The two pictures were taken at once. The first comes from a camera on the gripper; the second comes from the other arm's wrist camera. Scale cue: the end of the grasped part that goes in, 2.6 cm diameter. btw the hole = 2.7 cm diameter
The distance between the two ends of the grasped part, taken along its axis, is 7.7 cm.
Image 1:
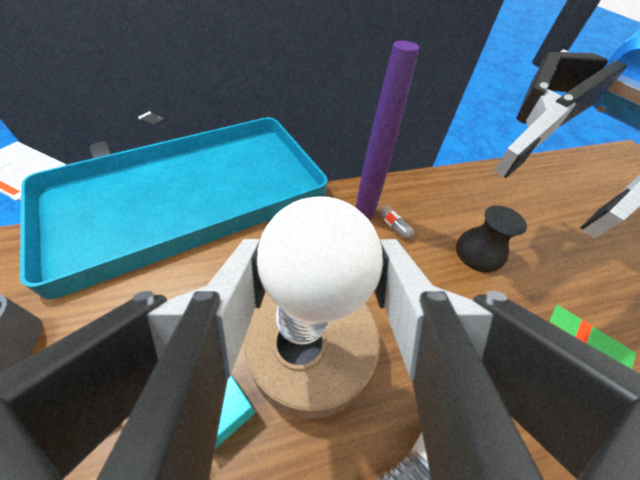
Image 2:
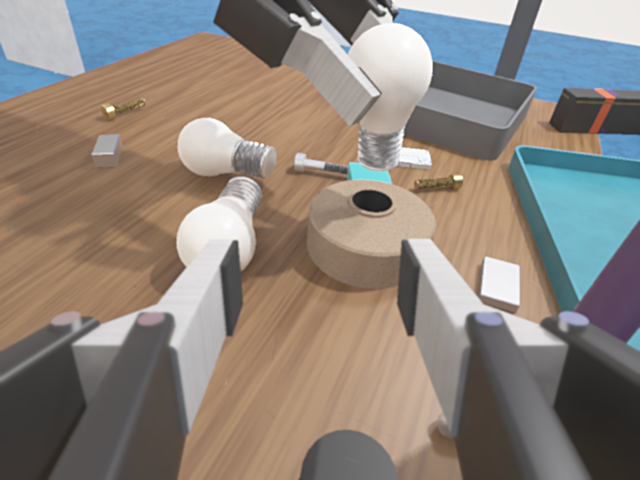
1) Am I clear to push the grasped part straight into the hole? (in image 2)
Not yet. Tilt the grasped part's top 3° to the right and 6° further from the camera, pivoting on its leading end. Move the grasped part 0.7 mm to the right and 0.6 mm further from the camera. Then guide it straight in.
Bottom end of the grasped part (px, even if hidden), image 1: (301, 320)
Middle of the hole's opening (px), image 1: (299, 341)
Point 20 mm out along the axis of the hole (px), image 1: (299, 327)
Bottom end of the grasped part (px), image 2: (378, 160)
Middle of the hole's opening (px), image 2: (372, 200)
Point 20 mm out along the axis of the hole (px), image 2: (376, 174)
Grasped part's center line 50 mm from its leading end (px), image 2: (386, 80)
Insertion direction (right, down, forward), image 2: [-0.06, 0.77, 0.64]
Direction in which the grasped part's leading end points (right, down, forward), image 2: [0.01, 0.71, 0.70]
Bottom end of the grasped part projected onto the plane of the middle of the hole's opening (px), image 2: (371, 201)
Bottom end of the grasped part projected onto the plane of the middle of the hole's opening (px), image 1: (301, 341)
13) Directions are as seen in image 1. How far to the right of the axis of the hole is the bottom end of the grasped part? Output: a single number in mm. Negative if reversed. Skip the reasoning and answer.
0.8
